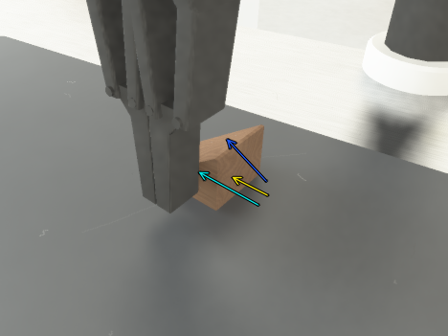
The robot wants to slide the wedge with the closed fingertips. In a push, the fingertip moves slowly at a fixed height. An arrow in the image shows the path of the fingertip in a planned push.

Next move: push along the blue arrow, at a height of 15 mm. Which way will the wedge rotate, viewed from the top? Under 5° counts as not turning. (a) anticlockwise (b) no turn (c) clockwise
a
